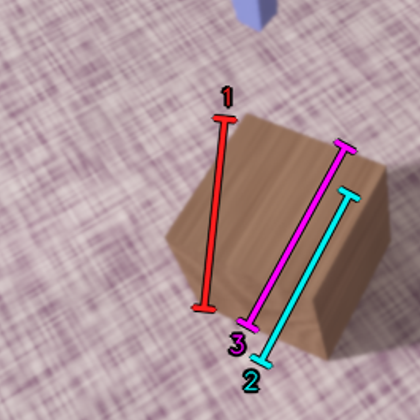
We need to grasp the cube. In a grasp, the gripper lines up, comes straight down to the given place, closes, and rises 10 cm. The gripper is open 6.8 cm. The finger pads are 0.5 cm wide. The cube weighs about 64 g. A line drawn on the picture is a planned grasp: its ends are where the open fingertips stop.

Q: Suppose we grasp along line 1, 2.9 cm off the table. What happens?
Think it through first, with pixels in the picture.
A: Open fingertips: (224, 119) and (204, 308)
Way in: clear.
The fingers overlap it by 1.9 cm from their tips.
They meet a corner or a slope.
That's too steep for friction to hold.
Answer: It slips out as the fingers close.
